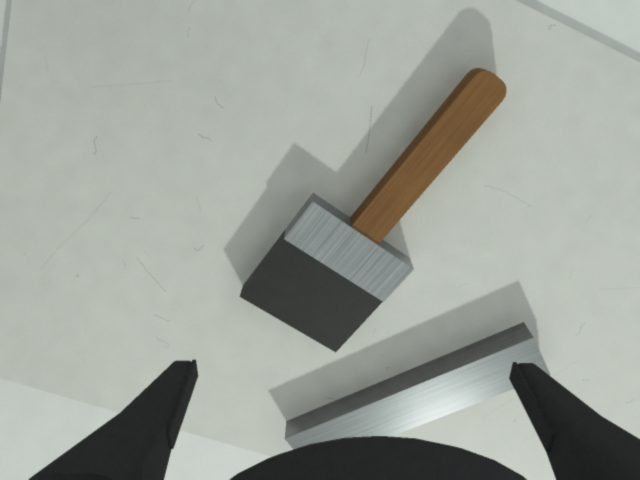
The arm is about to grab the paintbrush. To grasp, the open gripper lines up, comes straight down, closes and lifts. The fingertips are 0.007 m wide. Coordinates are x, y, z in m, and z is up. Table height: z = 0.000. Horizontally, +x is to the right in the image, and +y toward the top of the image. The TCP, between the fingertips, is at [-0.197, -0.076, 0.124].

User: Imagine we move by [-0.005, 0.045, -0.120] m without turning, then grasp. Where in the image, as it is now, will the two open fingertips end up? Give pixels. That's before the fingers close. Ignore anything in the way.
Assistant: [236, 130] and [430, 131]

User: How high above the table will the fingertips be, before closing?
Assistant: 0.004 m

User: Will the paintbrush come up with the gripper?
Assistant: No

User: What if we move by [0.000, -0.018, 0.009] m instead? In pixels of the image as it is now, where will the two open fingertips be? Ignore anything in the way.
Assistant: [196, 435] and [510, 437]

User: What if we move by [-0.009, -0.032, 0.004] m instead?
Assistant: [178, 451] and [470, 454]
